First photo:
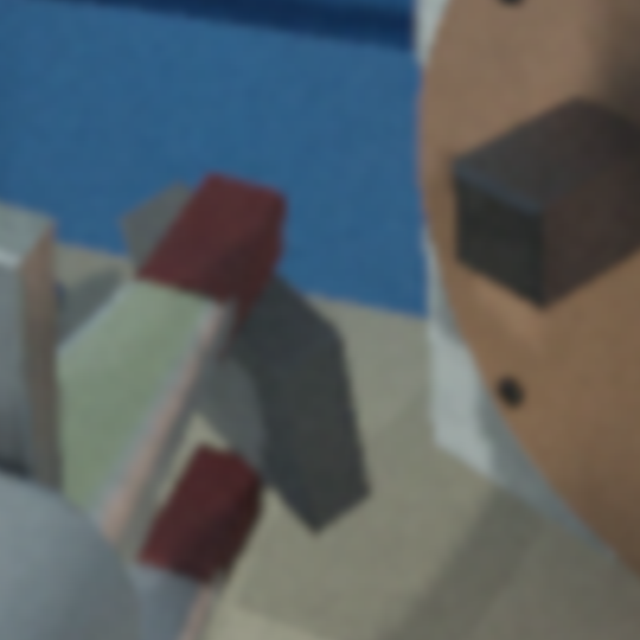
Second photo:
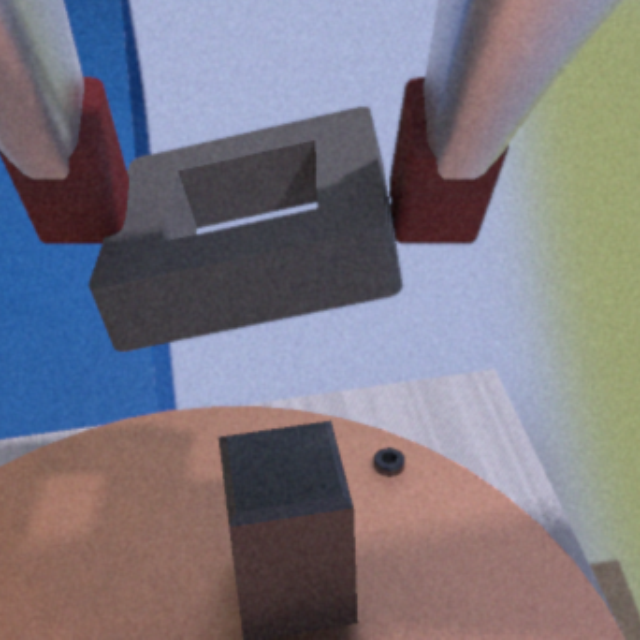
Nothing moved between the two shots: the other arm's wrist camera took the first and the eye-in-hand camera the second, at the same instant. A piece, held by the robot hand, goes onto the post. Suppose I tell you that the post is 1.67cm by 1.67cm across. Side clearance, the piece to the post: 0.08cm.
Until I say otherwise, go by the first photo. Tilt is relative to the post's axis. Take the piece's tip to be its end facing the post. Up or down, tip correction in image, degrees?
Down 3.7°
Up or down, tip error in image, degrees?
Up 3.7°
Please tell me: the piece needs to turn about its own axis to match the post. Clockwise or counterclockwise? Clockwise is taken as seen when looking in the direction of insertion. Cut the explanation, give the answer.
counterclockwise
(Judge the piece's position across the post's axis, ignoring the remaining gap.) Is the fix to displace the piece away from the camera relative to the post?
No
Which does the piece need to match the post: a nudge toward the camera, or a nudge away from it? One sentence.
It needs a nudge toward the camera.
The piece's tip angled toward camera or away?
toward
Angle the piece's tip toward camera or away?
away
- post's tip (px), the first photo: (491, 239)
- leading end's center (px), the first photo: (276, 340)
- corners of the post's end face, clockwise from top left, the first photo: (452, 173), (530, 214), (530, 305), (454, 262)
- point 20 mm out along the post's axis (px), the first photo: (378, 304)
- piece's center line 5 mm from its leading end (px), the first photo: (243, 362)
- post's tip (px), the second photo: (282, 464)
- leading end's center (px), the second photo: (261, 249)
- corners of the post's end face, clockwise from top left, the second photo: (226, 435), (324, 421), (343, 496), (236, 512)
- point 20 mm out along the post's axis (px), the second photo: (273, 352)
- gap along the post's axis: 33.7 mm
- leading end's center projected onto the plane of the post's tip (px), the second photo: (277, 445)
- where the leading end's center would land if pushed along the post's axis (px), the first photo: (471, 229)
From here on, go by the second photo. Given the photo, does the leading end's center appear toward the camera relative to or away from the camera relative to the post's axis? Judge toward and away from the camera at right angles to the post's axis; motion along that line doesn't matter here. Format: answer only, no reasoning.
away
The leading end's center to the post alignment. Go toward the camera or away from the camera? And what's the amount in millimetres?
3.6 mm toward
